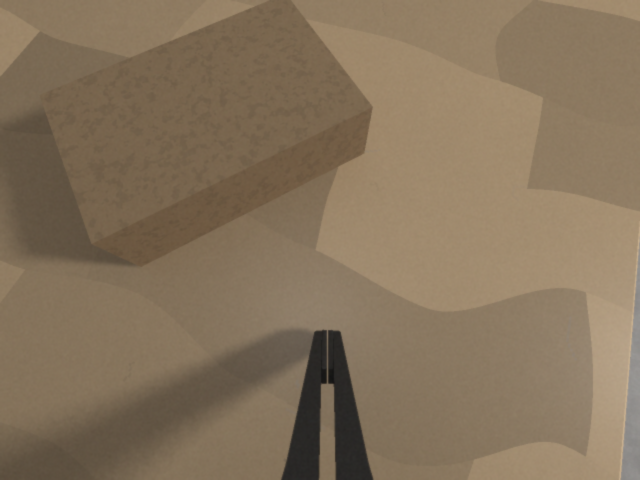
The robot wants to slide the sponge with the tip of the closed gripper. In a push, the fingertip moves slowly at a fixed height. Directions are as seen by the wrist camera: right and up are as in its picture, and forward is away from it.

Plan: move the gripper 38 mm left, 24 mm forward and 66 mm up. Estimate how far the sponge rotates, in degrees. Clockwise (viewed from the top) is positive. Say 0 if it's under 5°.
0

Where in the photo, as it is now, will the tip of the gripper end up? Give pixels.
(226, 145)

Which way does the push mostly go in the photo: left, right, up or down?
up

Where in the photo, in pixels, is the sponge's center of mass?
(215, 126)

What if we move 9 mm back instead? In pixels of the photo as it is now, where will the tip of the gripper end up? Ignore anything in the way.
(328, 345)
